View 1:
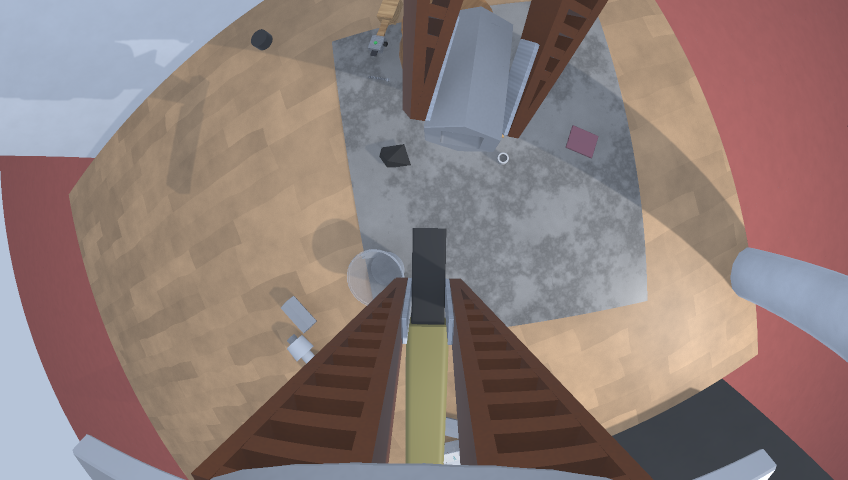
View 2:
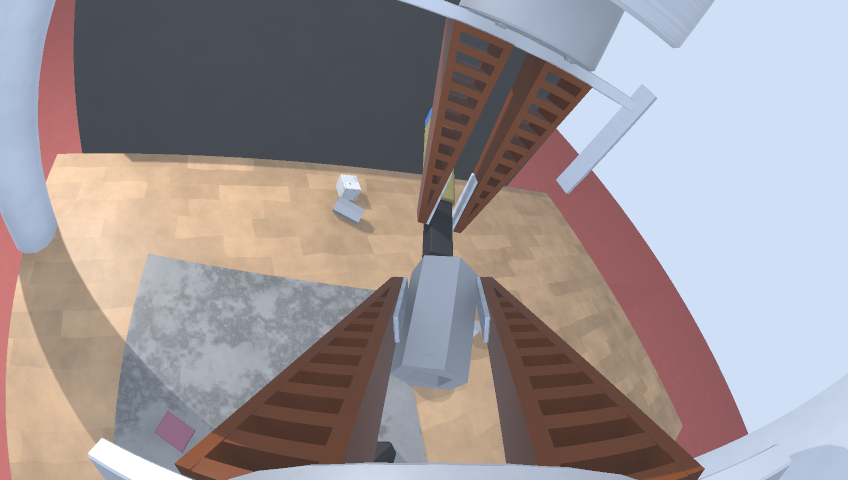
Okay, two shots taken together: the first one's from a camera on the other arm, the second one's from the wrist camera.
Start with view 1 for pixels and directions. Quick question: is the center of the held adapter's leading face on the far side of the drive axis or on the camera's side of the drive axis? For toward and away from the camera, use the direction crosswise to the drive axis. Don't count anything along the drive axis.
Camera's side
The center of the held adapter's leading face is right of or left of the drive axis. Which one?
Right
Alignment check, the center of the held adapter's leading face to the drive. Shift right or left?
Left
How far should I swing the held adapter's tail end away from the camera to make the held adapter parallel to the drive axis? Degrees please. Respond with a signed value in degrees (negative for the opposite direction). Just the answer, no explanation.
0
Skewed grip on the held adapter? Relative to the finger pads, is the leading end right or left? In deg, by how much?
Left, 8°
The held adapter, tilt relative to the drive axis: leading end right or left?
Left
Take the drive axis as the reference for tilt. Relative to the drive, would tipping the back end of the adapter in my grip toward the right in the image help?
No
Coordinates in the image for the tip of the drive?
(429, 228)
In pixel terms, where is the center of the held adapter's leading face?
(460, 140)
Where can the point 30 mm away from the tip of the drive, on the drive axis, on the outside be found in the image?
(430, 154)
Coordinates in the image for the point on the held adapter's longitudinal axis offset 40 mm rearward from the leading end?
(476, 36)
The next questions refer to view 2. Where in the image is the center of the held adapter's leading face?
(445, 273)
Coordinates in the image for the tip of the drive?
(437, 260)
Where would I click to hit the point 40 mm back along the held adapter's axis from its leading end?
(429, 369)
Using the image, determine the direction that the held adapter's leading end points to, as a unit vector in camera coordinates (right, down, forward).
[0.16, -0.77, 0.62]
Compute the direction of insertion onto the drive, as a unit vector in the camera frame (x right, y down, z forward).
[0.03, -0.81, 0.58]
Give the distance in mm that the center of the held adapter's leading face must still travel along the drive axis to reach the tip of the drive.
26.5 mm
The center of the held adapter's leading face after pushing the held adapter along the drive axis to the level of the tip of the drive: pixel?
(444, 221)
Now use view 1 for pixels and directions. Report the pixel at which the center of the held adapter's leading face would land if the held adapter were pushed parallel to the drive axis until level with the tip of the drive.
(460, 224)
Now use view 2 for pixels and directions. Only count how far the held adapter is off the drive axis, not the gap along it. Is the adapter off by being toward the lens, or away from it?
Toward the lens, 32.4 mm.
